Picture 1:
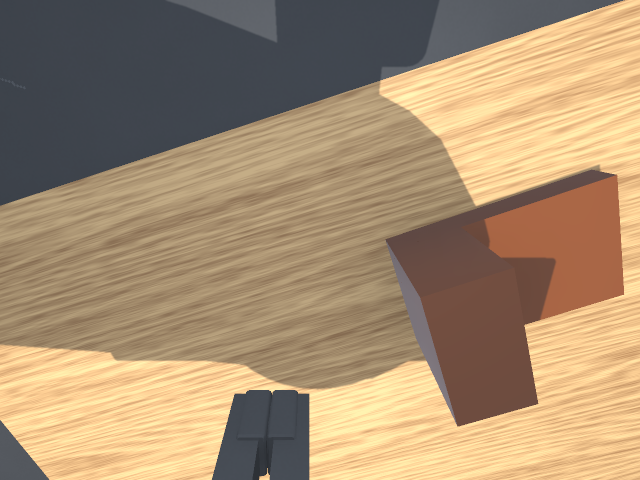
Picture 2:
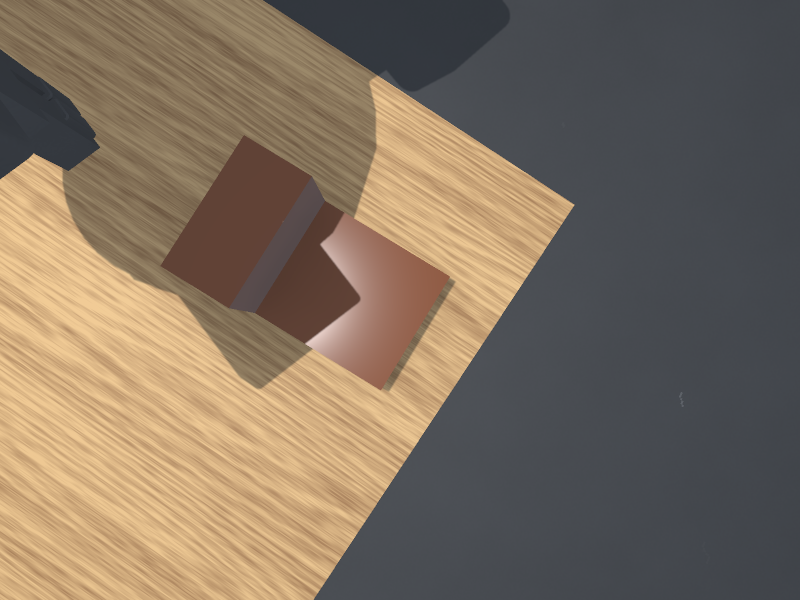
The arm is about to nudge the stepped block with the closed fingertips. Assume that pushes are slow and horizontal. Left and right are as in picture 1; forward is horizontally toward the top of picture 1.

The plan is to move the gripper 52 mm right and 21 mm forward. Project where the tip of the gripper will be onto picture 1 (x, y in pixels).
[450, 347]

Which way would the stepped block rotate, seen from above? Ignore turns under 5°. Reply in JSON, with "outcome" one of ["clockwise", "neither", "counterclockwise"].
{"outcome": "neither"}
